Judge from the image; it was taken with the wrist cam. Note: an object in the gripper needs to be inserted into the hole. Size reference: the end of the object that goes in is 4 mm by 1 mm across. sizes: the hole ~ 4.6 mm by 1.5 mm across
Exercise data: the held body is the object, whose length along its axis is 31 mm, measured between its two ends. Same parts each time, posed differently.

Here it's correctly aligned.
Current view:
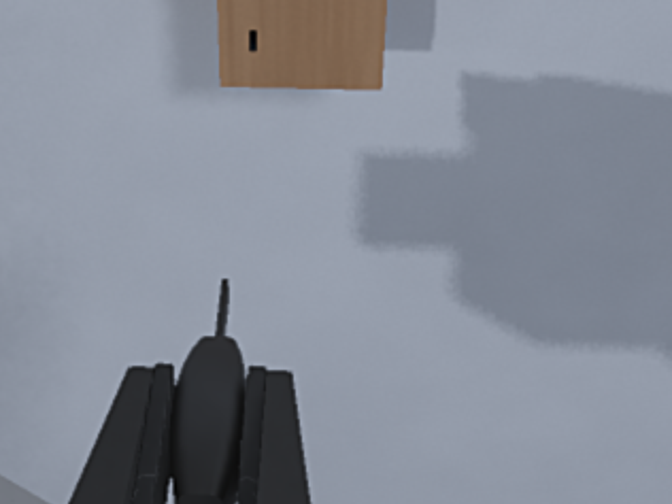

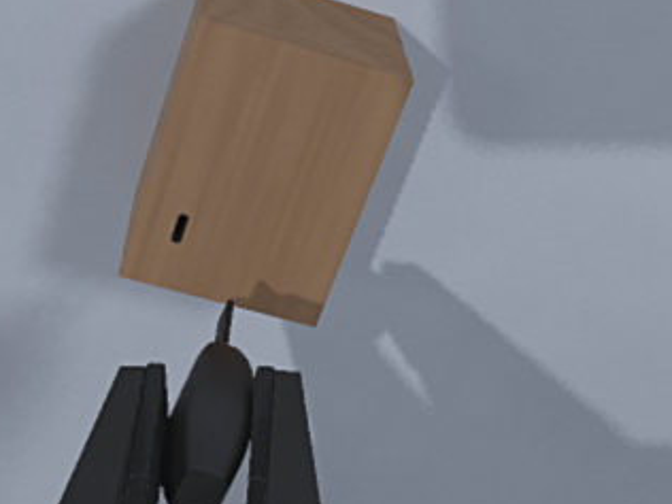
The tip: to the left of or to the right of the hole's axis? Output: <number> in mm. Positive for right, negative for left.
+7
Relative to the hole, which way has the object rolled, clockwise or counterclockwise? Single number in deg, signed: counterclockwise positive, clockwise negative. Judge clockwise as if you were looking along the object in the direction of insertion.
-5
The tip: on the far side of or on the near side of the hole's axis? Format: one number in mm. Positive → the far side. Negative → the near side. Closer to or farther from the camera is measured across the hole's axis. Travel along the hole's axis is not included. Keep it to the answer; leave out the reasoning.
+5
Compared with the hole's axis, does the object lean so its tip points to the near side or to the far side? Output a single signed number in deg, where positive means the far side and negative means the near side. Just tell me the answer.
+1

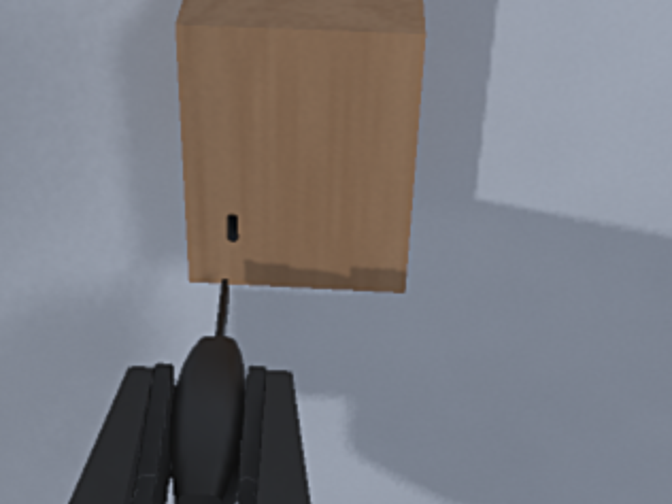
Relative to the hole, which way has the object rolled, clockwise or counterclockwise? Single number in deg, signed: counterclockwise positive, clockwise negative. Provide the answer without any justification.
0
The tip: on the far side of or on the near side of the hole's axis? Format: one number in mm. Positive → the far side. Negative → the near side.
+6
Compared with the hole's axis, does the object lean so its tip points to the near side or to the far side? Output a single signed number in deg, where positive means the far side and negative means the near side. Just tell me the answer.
0

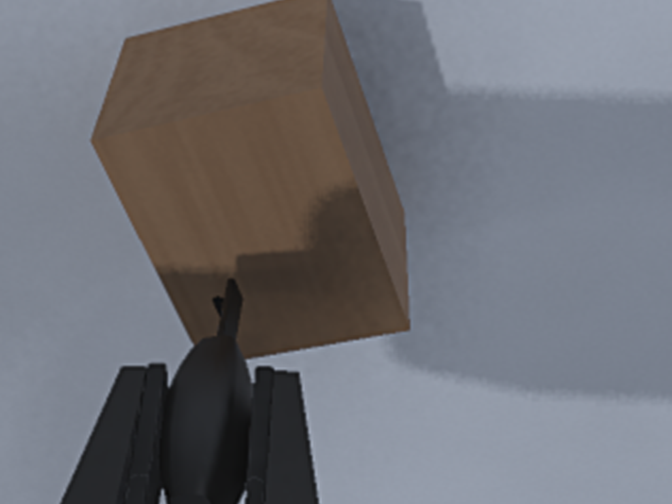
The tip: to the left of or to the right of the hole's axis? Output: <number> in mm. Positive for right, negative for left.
+1
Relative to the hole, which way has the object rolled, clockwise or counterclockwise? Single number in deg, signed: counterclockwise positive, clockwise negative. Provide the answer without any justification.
0
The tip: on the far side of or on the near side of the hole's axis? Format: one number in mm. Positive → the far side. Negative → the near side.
-5
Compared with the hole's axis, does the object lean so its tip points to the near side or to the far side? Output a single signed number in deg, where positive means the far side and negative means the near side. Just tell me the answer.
-1

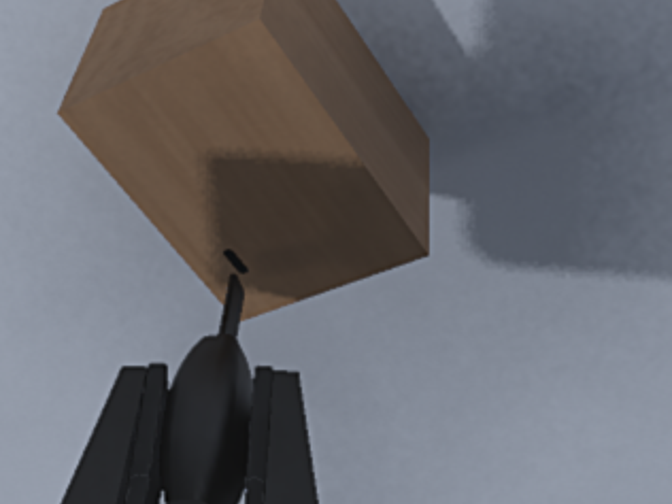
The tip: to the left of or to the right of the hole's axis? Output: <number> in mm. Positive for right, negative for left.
+1
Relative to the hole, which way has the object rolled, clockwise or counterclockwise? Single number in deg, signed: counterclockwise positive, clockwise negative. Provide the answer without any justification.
-15
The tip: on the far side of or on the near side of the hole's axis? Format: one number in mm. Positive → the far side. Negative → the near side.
+1
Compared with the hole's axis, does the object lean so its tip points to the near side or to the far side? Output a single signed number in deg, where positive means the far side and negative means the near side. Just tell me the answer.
-1

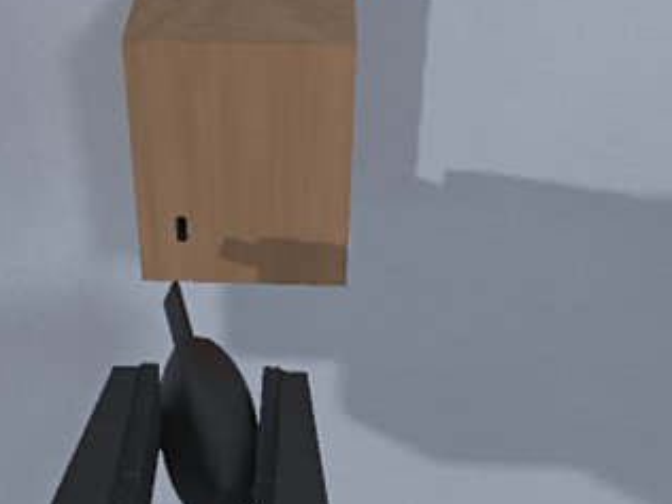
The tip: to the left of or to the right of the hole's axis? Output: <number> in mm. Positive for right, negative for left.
0
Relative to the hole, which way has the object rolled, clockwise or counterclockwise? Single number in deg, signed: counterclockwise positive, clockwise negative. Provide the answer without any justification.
-23
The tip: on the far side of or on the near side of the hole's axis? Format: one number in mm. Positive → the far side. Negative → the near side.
0

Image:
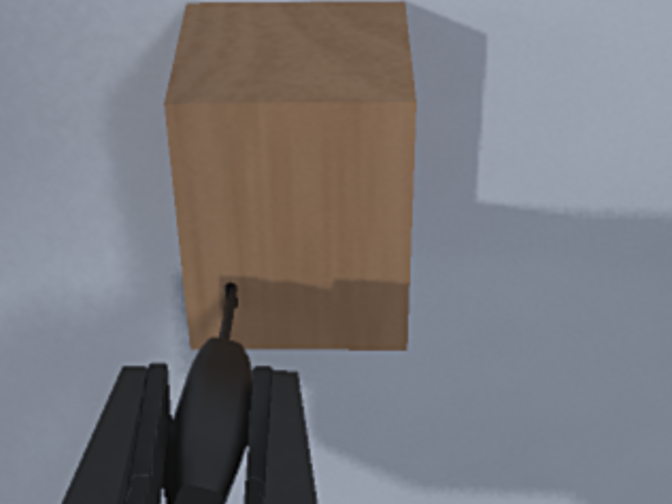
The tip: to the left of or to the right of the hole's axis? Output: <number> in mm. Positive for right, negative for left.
0
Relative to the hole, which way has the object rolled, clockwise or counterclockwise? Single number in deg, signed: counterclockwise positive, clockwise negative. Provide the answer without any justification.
-18
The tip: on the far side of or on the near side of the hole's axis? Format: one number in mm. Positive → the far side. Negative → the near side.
0
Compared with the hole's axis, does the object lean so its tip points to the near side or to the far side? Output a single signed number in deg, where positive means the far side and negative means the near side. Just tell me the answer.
+4

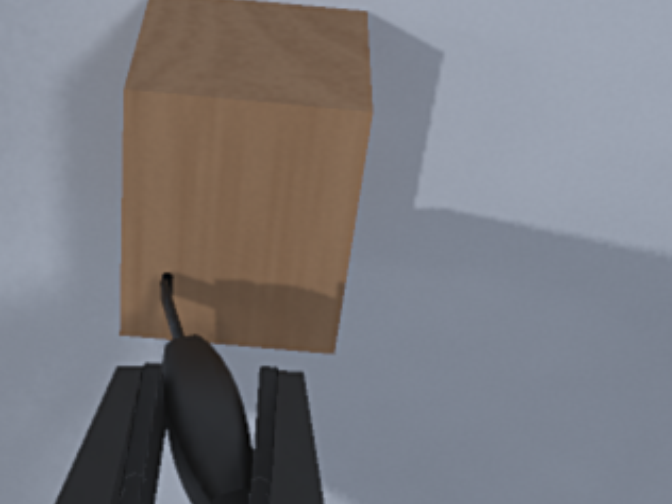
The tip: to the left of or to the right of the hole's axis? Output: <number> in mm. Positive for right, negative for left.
0
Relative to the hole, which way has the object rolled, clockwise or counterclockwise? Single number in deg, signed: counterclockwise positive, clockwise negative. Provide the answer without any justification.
+5
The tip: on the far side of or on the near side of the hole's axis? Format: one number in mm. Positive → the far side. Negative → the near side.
-1
